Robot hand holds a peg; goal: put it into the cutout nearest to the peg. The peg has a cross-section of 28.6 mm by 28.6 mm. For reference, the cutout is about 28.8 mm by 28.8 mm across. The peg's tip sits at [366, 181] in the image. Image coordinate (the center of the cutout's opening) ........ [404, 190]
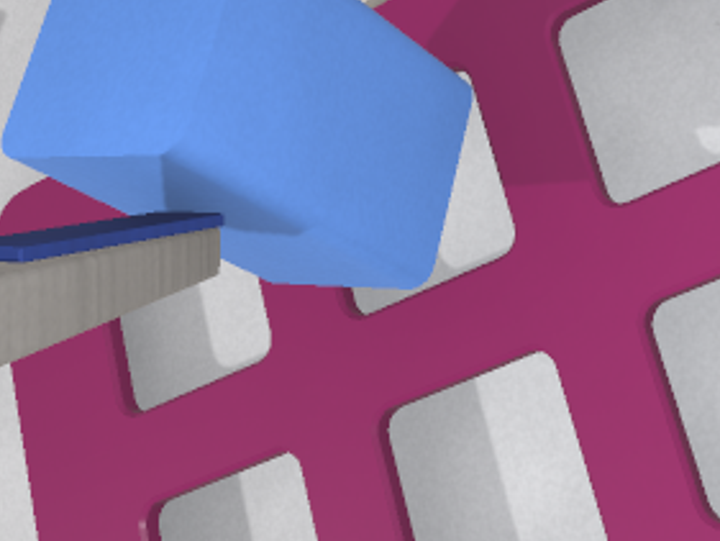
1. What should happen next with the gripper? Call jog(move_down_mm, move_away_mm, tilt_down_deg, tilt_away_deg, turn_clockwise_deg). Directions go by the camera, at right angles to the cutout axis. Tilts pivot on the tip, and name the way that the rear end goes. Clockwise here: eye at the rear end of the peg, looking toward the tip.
jog(-0.2, 4.2, 12, -8, -24)

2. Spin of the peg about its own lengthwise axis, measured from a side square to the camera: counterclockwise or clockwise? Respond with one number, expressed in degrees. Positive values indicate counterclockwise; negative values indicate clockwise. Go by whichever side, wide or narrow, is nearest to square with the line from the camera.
24

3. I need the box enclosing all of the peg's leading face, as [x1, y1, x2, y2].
[256, 78, 477, 290]

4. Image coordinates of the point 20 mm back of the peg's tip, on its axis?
[267, 121]

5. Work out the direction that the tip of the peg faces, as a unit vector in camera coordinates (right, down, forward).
[0.50, 0.42, 0.76]

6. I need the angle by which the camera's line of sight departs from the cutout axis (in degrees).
33°

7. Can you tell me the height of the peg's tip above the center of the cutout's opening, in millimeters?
16.0 mm

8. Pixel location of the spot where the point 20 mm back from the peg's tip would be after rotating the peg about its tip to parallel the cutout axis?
[273, 157]

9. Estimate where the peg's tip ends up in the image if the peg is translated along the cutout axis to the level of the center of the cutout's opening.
[428, 197]
